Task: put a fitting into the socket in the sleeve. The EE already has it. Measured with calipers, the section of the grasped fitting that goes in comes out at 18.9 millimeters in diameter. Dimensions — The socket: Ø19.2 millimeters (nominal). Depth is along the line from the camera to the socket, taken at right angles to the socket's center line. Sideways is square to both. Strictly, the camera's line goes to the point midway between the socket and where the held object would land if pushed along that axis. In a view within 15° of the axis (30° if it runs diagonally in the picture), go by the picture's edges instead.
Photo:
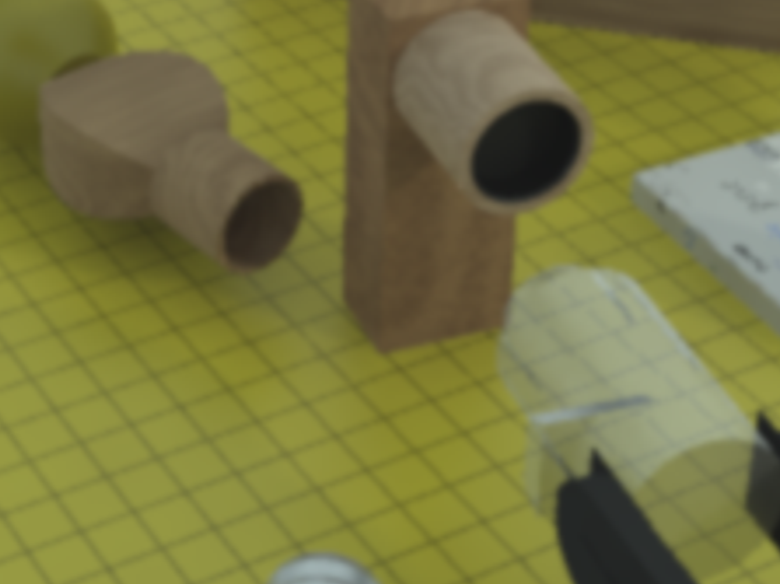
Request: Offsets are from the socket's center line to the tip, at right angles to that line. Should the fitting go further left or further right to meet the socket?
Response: right

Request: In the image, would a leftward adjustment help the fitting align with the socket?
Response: No

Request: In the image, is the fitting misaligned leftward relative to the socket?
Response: Yes

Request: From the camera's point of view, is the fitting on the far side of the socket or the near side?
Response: The far side

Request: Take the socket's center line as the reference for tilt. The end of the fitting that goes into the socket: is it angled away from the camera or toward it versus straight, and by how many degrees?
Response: Away from the camera, 2°

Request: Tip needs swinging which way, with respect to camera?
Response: Toward the camera.

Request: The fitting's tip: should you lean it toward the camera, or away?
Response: toward
